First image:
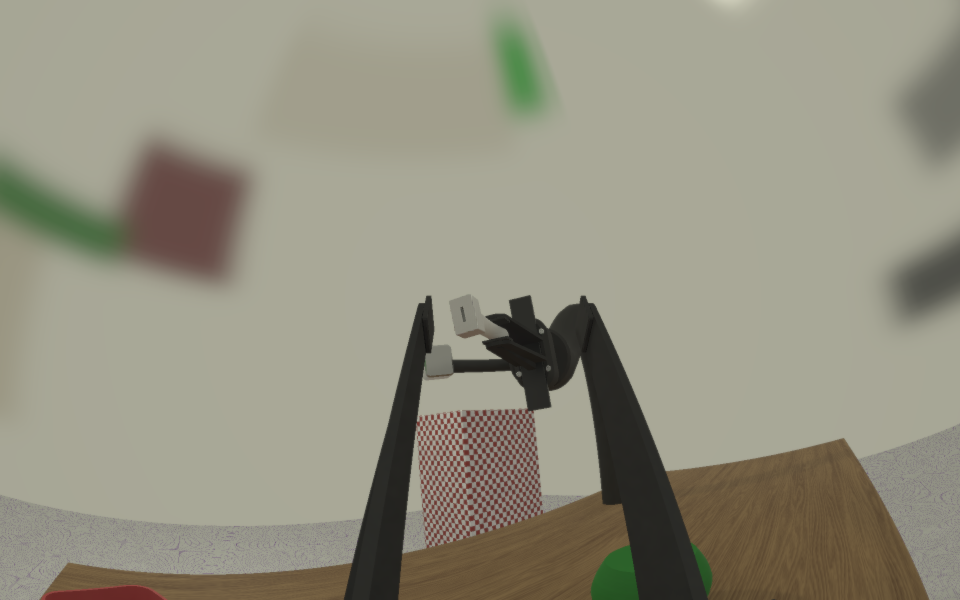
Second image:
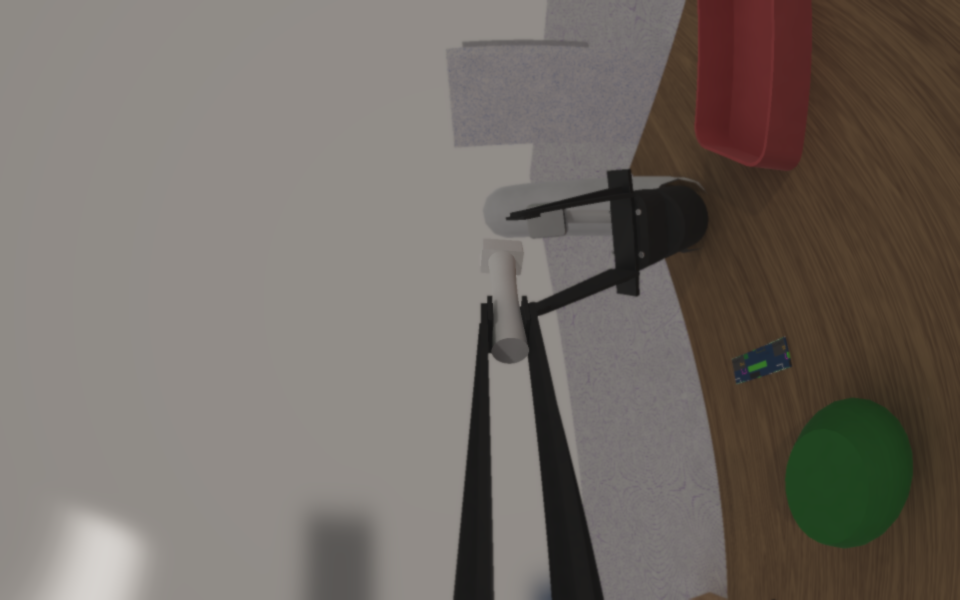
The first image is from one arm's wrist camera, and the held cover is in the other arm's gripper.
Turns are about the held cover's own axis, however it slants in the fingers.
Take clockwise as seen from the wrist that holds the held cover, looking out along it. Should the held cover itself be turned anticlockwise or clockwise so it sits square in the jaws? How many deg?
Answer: Anticlockwise, 4 degrees
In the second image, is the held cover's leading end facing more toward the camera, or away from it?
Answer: Away
